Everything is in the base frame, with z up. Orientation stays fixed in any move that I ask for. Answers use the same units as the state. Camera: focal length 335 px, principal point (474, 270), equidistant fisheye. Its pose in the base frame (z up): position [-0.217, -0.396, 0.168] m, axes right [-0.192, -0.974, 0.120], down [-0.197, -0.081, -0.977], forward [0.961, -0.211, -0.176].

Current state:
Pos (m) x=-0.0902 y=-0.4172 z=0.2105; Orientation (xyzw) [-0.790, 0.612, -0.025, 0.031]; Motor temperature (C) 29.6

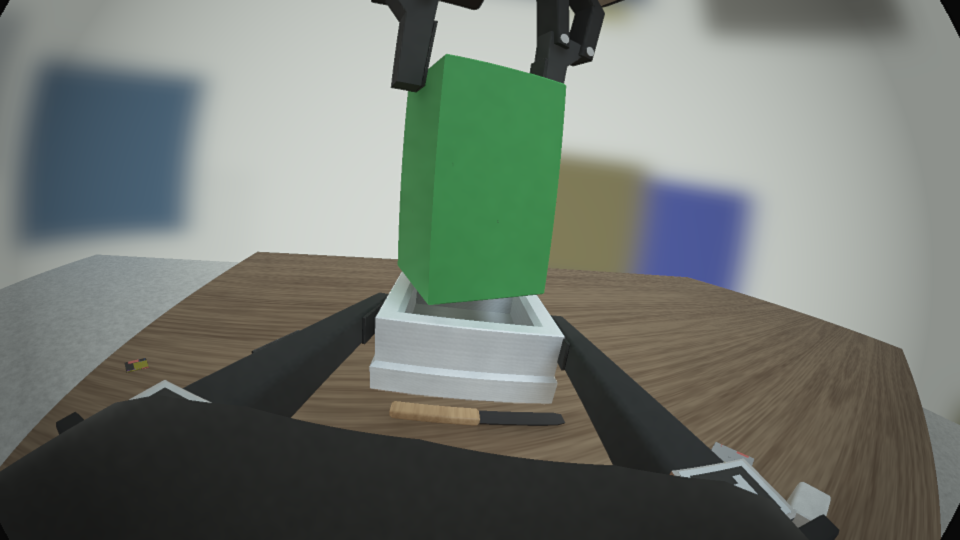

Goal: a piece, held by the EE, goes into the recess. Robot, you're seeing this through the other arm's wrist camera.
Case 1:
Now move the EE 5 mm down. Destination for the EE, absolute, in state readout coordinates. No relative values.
x=-0.0902 y=-0.4172 z=0.2055
